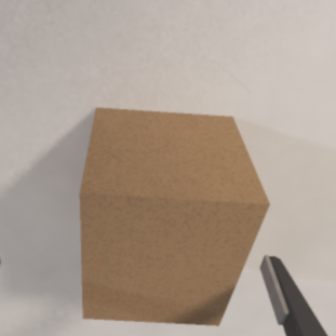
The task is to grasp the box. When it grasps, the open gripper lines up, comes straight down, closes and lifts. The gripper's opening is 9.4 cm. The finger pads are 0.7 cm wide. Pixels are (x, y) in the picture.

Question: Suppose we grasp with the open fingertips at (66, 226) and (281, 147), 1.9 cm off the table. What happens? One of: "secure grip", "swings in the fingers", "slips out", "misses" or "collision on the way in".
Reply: secure grip
